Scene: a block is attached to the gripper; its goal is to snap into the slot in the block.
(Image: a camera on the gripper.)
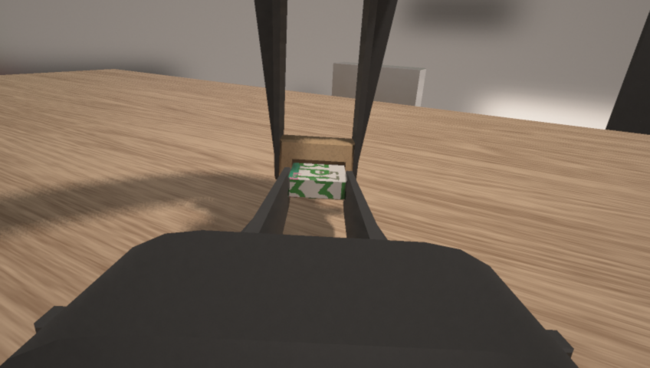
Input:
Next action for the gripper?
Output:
It's lined up and straight, so guide it straight in.

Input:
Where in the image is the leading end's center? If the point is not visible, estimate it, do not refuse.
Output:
[318, 172]

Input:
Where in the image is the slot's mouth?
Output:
[318, 171]

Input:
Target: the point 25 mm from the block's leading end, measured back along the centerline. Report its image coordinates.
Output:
[317, 187]

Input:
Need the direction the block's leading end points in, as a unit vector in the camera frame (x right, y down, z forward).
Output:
[0.00, -0.30, 0.95]

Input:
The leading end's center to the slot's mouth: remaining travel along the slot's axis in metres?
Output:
0.0031 m

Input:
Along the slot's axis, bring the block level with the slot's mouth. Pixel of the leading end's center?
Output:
[318, 171]
